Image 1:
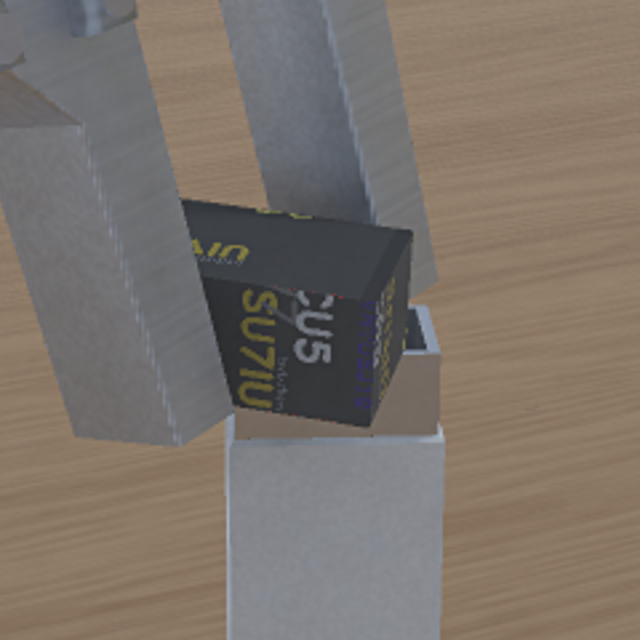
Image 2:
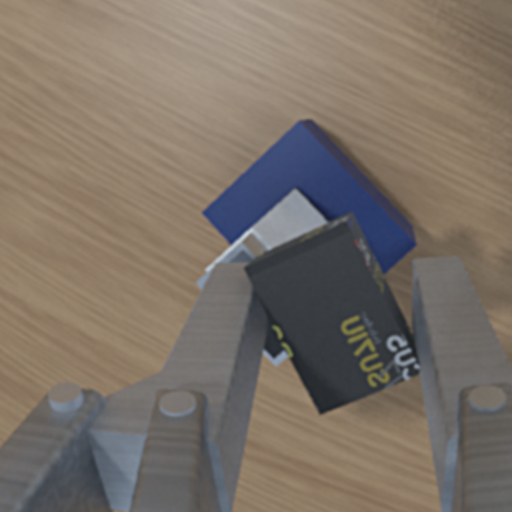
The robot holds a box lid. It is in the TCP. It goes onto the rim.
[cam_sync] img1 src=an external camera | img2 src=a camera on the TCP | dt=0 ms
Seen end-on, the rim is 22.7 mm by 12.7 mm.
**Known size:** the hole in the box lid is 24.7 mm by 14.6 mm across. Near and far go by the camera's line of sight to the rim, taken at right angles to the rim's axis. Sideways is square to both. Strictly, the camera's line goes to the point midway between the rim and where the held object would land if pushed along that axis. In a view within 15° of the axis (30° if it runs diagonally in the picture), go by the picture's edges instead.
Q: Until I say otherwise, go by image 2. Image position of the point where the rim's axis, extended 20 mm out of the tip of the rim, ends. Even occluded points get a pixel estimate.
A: (236, 339)
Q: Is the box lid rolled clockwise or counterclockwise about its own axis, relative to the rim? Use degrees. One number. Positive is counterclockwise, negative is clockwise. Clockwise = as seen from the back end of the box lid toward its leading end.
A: -17.2
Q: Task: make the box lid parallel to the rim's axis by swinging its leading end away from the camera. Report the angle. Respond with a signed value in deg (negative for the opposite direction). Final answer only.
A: -1.6
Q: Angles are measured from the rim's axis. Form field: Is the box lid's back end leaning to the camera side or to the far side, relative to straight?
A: The back end leans 1.6° to the camera side.
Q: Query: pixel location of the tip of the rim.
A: (258, 305)
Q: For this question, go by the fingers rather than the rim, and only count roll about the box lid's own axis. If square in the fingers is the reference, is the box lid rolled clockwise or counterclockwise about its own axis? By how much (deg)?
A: Counterclockwise, 24.3 deg
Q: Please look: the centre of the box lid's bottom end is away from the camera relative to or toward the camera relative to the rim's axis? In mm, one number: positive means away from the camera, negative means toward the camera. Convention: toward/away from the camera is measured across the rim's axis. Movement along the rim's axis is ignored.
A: -7.9
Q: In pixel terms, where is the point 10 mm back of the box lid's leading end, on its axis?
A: (335, 315)
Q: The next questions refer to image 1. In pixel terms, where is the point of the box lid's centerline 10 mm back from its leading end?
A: (257, 281)
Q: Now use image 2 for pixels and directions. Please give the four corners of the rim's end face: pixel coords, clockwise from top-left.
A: (195, 282), (241, 241), (323, 326), (276, 366)
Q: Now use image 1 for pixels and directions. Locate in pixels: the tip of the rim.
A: (332, 330)
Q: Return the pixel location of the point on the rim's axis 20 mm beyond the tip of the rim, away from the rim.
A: (334, 164)
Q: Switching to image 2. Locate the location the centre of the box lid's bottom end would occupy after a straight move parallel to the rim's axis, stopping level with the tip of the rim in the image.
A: (340, 299)
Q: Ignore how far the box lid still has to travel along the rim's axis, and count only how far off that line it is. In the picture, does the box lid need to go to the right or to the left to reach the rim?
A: It needs to go to the left.
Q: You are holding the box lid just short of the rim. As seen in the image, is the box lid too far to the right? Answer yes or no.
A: Yes
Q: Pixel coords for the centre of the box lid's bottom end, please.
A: (340, 301)
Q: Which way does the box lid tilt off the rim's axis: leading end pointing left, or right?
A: Right
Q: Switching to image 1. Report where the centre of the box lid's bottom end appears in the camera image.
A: (253, 367)
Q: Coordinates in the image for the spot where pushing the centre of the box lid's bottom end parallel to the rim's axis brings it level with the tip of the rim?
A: (253, 383)
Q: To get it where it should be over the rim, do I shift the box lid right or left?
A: right
